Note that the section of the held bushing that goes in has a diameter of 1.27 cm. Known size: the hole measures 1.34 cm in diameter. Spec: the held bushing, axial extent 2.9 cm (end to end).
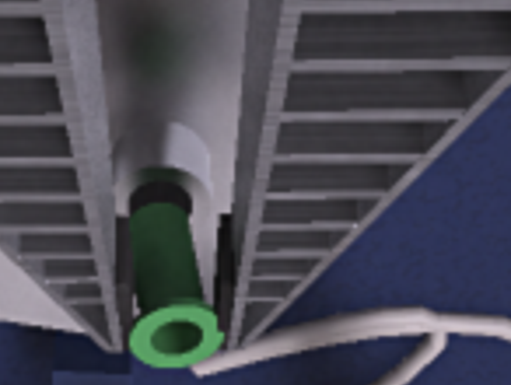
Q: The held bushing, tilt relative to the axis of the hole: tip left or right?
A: Left
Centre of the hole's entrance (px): [160, 206]
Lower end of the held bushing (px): [158, 227]
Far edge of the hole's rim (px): [160, 230]
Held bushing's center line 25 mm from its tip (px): [174, 321]
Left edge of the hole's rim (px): [127, 206]
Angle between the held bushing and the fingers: 73.0°
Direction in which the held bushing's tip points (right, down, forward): [-0.12, -0.79, 0.60]
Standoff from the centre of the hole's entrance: 5 mm
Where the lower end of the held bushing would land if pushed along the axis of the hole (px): [158, 208]
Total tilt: 6.9°
